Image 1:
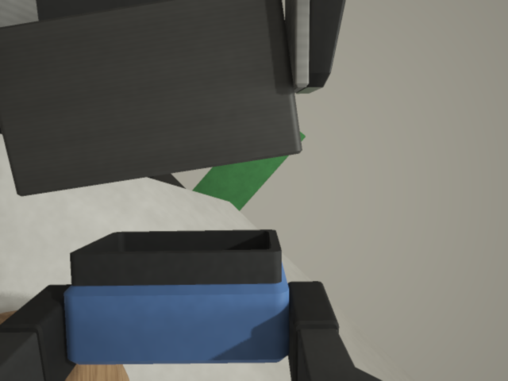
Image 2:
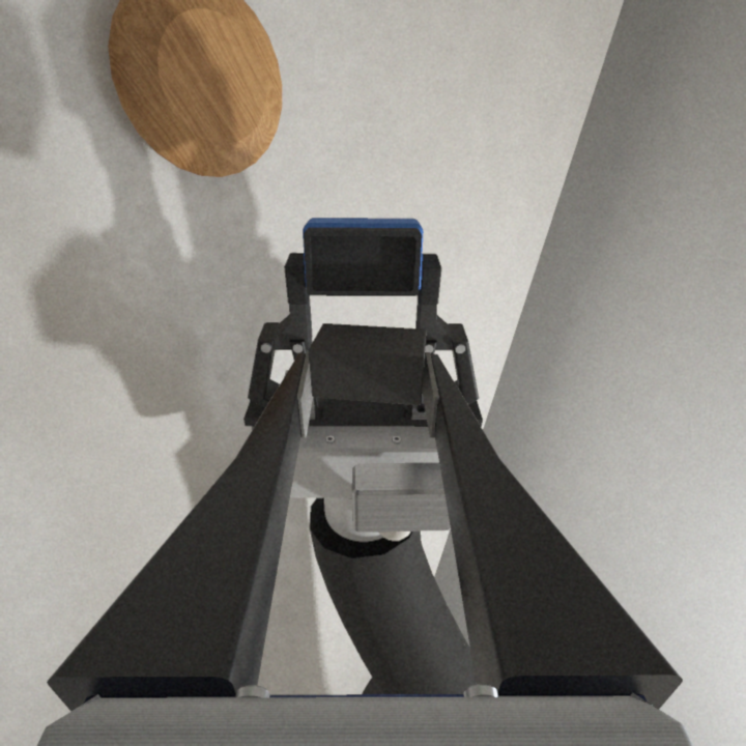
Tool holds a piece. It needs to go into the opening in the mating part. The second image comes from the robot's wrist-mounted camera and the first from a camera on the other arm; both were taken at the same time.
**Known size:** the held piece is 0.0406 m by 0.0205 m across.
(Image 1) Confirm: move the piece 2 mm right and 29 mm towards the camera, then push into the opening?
Not yet. That move goes the wrong way. Tilt the piece's back end 8° right, pivoting on its leading end. Shift the piece 2 mm right and 29 mm away from the camera. Then guide it straight in.
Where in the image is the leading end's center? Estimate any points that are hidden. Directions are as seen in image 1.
(174, 169)
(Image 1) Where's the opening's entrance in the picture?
(185, 240)
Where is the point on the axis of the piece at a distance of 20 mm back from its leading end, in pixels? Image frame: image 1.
(151, 45)
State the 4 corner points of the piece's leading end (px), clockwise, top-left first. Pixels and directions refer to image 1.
(18, 197), (85, 181), (287, 150), (300, 153)
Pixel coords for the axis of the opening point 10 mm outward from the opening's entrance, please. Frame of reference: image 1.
(184, 200)
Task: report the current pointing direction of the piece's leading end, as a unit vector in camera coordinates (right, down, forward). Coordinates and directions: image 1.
[0.15, 0.98, 0.13]
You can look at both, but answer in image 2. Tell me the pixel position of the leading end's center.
(373, 349)
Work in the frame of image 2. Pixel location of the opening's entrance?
(362, 264)
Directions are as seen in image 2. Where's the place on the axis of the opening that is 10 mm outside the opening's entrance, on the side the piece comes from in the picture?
(362, 270)
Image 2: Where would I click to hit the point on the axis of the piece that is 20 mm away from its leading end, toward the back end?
(366, 374)
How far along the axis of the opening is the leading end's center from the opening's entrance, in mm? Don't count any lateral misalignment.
18 mm
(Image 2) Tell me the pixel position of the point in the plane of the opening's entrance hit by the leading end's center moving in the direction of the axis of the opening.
(373, 332)
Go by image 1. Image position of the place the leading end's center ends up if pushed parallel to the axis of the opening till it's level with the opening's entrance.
(177, 276)
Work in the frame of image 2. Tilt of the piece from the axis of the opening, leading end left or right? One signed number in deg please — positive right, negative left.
8
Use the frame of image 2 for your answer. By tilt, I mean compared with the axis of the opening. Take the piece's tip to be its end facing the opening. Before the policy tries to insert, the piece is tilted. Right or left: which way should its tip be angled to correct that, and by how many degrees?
Left, 8 degrees
